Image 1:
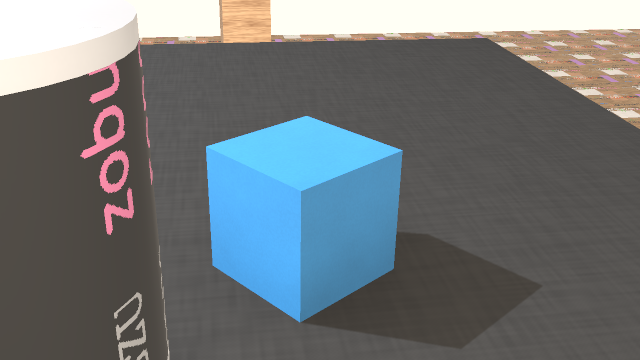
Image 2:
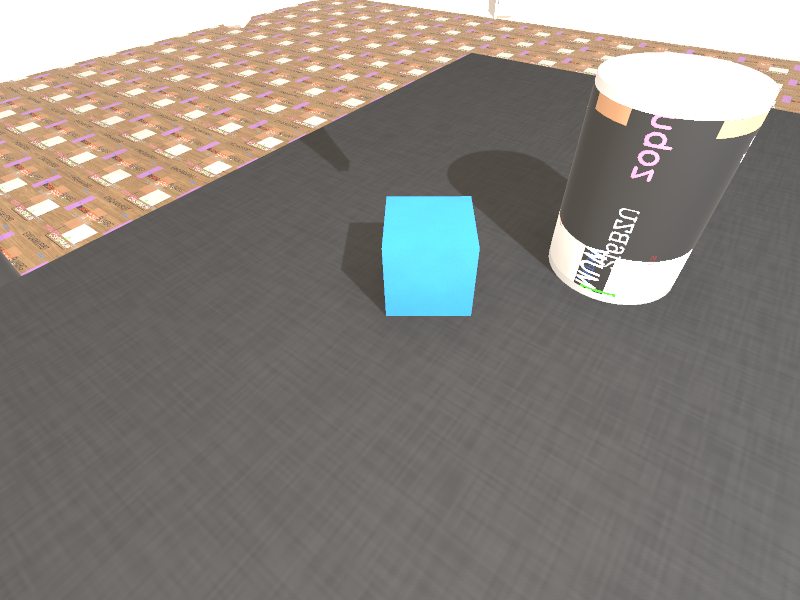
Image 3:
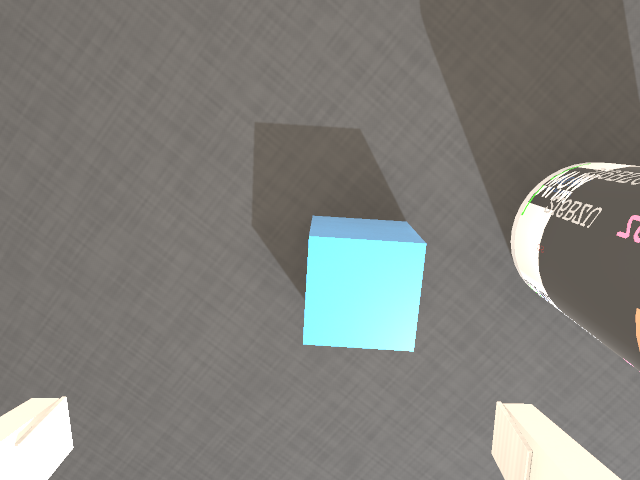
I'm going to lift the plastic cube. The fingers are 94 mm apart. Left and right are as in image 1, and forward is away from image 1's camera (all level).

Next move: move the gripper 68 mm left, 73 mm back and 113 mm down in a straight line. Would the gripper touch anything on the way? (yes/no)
yes
